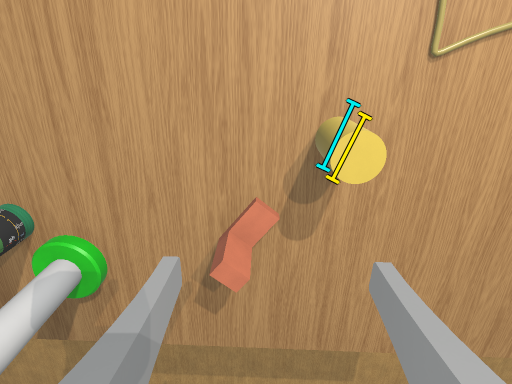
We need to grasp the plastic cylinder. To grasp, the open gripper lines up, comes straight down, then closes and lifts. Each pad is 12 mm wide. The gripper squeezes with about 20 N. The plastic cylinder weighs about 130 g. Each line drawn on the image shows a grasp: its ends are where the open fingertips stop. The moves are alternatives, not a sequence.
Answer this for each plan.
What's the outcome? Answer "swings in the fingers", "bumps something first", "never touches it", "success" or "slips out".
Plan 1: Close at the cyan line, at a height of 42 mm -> success
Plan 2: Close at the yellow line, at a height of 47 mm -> success
